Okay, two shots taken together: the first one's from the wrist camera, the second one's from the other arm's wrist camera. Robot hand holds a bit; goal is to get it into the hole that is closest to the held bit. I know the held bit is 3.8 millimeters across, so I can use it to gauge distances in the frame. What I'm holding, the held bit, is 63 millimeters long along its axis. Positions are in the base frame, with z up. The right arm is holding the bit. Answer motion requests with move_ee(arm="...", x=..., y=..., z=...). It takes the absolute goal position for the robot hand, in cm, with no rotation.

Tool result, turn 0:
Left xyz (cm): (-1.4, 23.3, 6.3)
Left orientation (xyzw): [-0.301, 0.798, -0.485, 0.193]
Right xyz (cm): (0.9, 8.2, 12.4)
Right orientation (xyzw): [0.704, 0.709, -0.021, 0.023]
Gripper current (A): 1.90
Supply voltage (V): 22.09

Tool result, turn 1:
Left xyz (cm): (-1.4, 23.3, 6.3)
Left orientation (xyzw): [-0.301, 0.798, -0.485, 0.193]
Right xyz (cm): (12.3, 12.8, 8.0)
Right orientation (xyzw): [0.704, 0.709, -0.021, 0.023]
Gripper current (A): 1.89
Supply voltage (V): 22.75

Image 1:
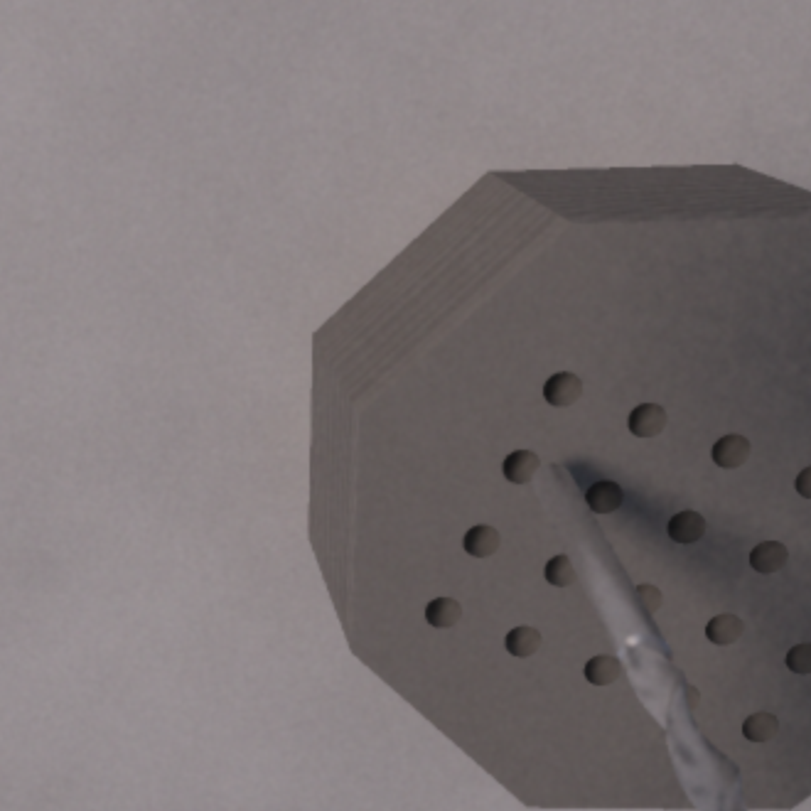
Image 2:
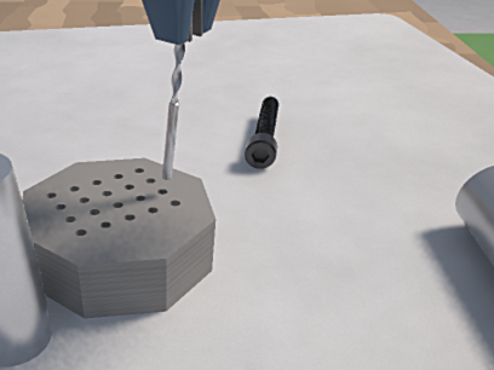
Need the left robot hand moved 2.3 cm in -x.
move_ee(arm="left", x=-3.7, y=23.3, z=6.3)
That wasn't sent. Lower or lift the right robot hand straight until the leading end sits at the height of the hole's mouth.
move_ee(arm="right", x=12.3, y=12.8, z=7.3)
